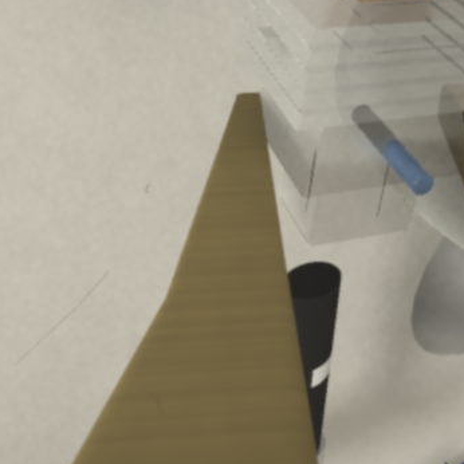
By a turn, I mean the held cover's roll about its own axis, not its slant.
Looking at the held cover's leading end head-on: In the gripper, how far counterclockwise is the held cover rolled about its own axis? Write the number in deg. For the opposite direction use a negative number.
-16
